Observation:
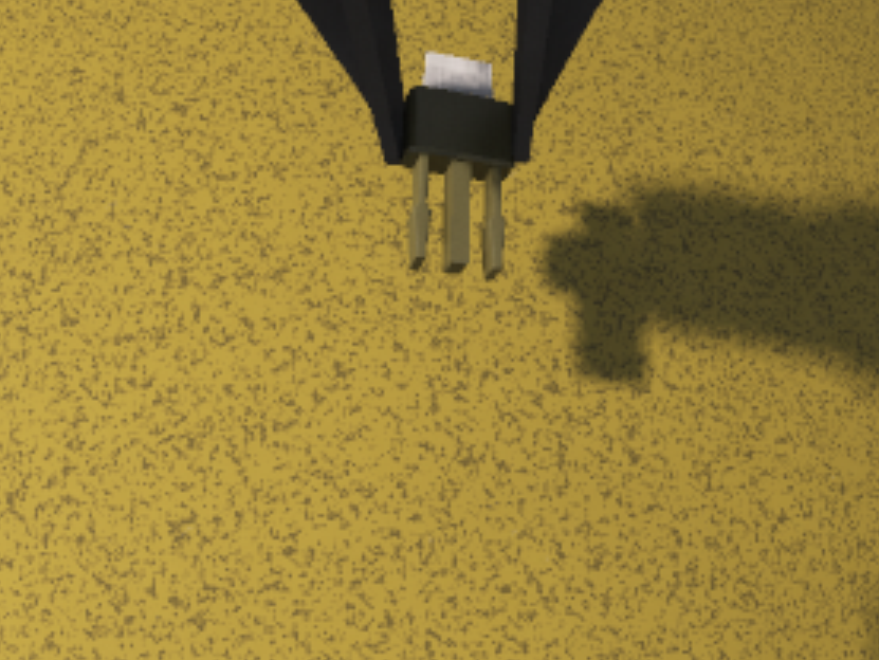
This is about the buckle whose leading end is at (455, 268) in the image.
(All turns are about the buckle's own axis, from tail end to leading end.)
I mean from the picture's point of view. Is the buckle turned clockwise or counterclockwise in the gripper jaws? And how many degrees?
Clockwise, 19°
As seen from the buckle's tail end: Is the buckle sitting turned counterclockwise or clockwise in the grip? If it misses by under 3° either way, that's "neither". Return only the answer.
Counterclockwise
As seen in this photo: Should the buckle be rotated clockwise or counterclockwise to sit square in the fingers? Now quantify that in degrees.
Counterclockwise, 19°
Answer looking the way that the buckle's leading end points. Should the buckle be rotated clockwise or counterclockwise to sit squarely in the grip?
Clockwise
